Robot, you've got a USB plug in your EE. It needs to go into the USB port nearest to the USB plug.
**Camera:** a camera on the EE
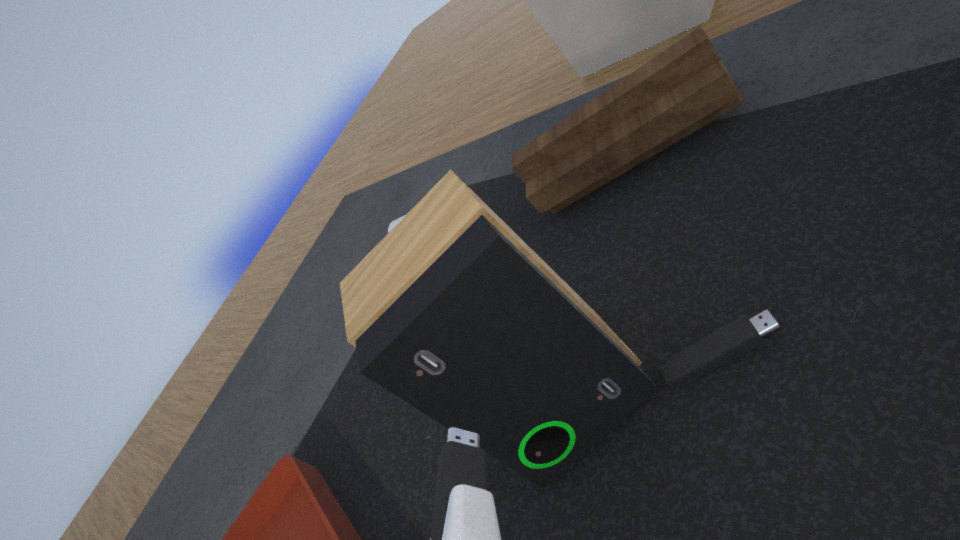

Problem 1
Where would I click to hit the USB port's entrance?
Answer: (429, 362)
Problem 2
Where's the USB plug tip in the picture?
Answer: (463, 433)
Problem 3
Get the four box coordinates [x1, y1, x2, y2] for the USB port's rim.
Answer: [417, 353, 441, 371]
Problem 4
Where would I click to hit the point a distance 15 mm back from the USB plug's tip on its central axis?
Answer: (461, 481)
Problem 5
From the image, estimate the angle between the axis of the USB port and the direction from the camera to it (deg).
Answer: 37°
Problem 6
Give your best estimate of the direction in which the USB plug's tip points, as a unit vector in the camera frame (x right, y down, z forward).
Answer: [0.02, -0.47, 0.88]
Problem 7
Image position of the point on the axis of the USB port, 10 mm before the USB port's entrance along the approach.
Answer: (436, 382)
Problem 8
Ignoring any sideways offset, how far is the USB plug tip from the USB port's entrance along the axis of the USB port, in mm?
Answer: 32 mm
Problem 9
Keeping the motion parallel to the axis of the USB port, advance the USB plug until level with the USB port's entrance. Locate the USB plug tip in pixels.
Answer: (436, 360)
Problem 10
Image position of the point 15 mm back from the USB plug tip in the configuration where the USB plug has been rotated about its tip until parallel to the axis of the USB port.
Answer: (480, 478)
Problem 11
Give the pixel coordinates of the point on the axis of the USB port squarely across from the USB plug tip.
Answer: (455, 436)
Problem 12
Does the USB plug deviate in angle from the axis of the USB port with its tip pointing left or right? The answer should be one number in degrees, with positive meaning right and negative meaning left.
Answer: 17
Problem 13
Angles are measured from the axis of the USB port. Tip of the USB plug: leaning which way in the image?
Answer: Right
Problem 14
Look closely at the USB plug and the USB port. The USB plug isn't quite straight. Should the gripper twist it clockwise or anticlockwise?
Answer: clockwise
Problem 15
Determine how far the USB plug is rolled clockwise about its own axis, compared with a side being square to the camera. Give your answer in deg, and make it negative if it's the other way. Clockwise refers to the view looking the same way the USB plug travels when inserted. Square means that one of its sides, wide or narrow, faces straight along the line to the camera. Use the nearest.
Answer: 15
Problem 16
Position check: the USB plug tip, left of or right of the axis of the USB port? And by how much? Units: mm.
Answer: right, 2 mm
